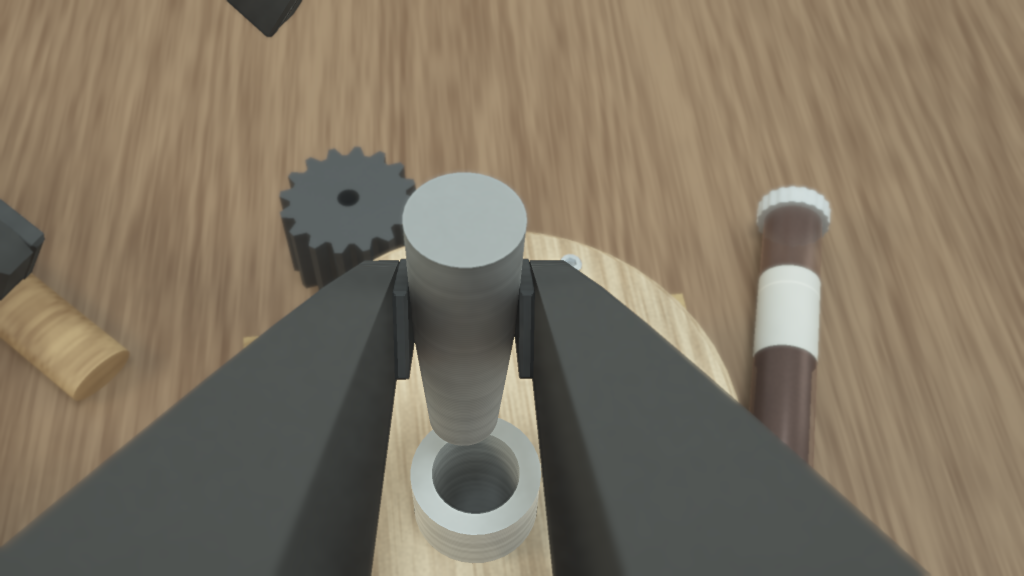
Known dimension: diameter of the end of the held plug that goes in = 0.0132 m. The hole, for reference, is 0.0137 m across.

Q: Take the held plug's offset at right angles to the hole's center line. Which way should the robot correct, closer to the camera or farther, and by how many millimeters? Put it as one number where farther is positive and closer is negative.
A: -3.7 mm
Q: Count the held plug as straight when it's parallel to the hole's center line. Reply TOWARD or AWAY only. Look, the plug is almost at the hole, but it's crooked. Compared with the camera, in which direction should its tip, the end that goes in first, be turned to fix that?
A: AWAY
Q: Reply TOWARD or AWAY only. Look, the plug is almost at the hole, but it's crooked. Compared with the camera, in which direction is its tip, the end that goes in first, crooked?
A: TOWARD
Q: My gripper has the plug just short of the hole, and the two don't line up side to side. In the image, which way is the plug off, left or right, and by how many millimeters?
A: Left, 1.8 mm
